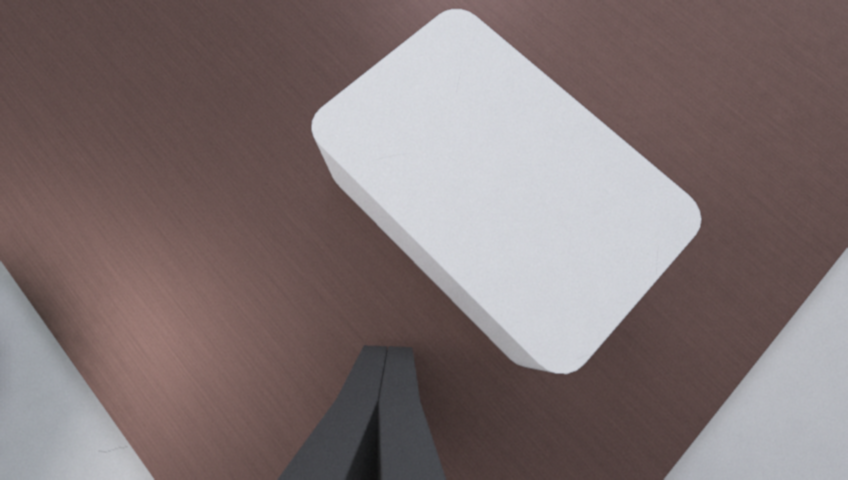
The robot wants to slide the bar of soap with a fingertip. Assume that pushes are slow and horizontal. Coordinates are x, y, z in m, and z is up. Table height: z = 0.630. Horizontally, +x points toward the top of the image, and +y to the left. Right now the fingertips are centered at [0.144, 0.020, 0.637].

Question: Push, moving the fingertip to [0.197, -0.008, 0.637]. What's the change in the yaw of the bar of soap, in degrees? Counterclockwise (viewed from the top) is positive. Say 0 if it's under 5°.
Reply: 0

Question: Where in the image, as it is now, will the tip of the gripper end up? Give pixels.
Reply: [481, 200]

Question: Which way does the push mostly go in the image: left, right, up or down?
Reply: up

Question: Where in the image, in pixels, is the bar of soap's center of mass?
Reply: [493, 188]

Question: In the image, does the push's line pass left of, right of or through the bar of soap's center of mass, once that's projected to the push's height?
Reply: Through it

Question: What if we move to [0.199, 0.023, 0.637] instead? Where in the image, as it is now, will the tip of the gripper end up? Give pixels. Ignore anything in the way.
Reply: [380, 193]

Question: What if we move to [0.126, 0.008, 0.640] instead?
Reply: [430, 459]
